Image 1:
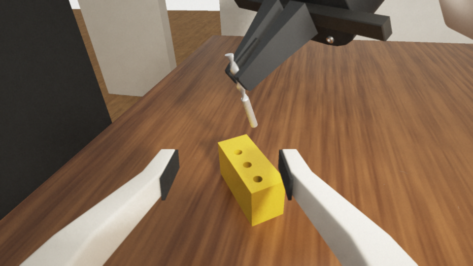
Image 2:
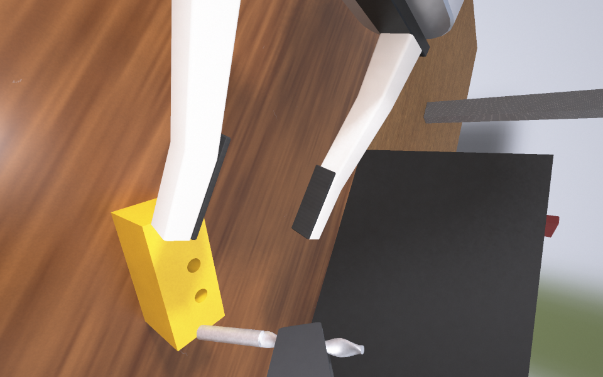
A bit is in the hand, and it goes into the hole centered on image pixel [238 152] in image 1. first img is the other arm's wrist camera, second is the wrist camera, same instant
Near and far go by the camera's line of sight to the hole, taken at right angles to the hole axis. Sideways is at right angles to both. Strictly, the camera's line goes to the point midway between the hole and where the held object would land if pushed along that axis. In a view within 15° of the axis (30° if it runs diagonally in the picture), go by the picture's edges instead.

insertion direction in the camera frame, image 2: [-0.78, -0.11, 0.61]
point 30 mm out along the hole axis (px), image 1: [236, 117]
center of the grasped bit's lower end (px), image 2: [200, 332]

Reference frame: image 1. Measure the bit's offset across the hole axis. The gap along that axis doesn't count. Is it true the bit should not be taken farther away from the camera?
Yes

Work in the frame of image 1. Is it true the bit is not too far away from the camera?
No
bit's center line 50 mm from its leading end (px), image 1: [234, 69]
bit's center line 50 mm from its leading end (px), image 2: [328, 346]
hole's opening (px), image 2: [201, 295]

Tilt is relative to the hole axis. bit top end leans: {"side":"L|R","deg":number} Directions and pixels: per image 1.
{"side":"L","deg":13.7}
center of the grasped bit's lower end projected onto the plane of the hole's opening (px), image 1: [254, 148]
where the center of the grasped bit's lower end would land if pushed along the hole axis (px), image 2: [173, 311]

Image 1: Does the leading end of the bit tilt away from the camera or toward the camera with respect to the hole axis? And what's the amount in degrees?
away, 14.9°
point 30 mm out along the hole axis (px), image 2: [244, 322]
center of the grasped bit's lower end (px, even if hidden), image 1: [254, 125]
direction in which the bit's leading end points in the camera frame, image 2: [-0.92, 0.11, 0.38]

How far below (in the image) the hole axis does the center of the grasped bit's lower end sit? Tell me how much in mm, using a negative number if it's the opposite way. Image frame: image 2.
10.8

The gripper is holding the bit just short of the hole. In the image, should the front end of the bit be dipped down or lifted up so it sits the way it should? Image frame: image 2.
up

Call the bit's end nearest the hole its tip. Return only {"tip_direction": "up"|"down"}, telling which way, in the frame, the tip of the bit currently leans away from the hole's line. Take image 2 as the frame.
{"tip_direction": "down"}
